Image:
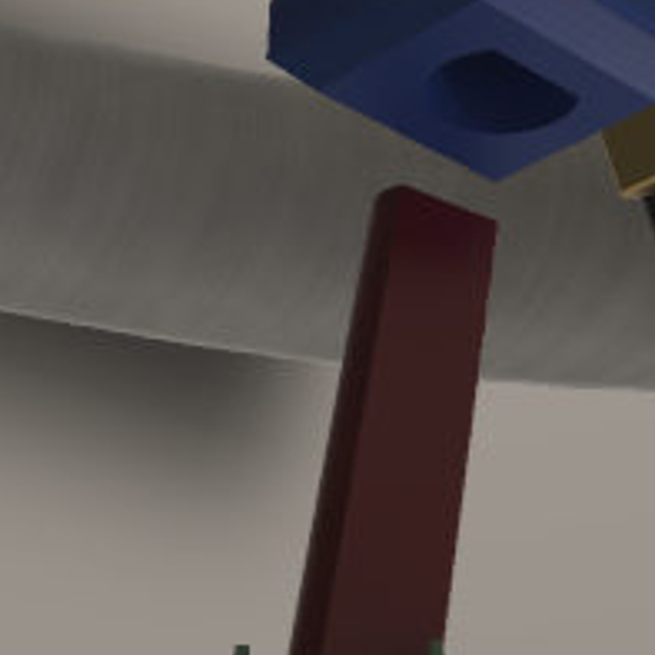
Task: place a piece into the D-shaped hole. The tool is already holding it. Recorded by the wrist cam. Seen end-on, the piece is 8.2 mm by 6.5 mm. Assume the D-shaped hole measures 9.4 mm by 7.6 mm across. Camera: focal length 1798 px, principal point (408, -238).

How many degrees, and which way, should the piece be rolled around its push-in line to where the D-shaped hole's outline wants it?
19° clockwise.
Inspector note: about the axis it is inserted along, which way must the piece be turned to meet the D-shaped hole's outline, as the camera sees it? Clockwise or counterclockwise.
clockwise
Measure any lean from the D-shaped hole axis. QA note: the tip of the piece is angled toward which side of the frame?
Right
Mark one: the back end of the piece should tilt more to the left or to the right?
right
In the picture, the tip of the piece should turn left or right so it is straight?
left
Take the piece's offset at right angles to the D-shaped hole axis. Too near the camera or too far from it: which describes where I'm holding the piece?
Too far from it.
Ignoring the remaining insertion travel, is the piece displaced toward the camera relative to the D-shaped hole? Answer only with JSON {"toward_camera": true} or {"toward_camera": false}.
{"toward_camera": false}
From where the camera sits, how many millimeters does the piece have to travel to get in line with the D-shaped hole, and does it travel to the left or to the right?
4 mm, to the right
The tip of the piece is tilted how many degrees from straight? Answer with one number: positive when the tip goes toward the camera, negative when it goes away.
-3°
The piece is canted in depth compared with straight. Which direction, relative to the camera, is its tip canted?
Away from the camera
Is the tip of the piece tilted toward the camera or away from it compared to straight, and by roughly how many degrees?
Away from the camera, 3°
